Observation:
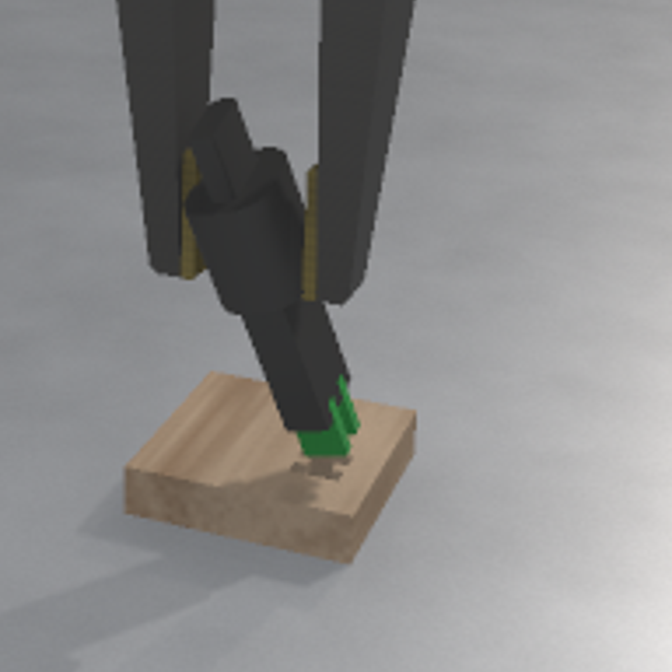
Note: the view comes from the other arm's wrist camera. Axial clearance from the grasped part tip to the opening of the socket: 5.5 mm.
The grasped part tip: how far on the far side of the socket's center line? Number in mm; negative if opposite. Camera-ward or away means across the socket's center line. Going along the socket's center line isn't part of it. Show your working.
Lower end at (333, 441), socket at (321, 463)
Gap along the axis ≈ 5.5 mm
Pushed straight in, it lands at (331, 472)
Its miss has a component of 7.7 px nearer to the camera
Scale that way ≈ 3.12 px/mm
Offset = 7.7 / 3.12 = 2.5 mm
Answer: -2.5

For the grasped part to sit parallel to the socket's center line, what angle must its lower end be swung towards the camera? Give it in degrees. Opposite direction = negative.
10

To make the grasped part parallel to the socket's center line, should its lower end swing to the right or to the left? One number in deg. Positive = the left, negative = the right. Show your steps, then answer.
Lower end at (333, 441)
50 mm back along its center line: (233, 176)
If it were straight, that would be at (347, 141)
The difference has a component of 111.4 px to the left
At about 6.86 px/mm, that's 111.4 / 6.86 = 16.2 mm
Its upper end leans asin(16.2 / 50) = 19° that way, so its lower end points to the right
Answer: 19
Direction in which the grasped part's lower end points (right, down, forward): [0.32, 0.83, 0.46]
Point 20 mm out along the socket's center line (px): (326, 351)
